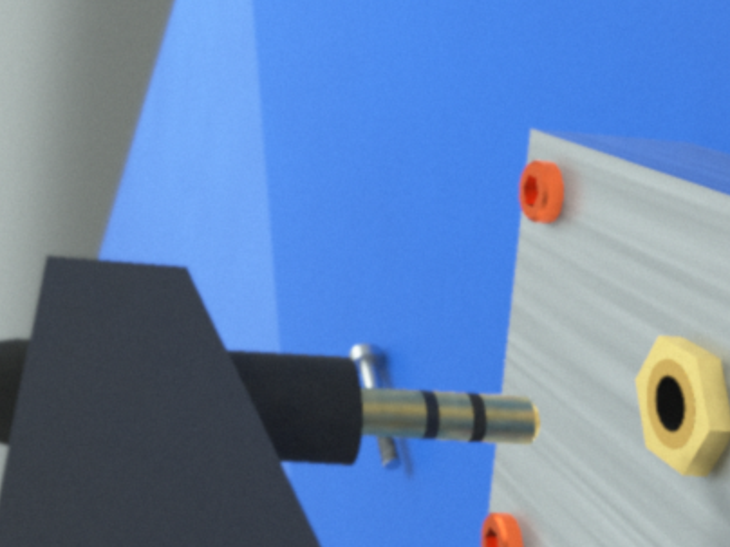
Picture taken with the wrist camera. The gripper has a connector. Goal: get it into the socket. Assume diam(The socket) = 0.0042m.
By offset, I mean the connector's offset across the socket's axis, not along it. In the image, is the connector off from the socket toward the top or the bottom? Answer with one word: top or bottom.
bottom
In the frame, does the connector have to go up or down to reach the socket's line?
It has to go up in the frame.
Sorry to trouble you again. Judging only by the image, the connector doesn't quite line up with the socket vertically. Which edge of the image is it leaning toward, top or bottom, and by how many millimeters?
Bottom, 2.0 mm
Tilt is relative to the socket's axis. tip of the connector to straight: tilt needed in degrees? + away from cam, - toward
+3°
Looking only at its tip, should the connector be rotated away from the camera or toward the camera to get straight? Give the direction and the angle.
Away from the camera, 3°
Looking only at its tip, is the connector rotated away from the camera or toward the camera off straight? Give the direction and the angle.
Toward the camera, 3°
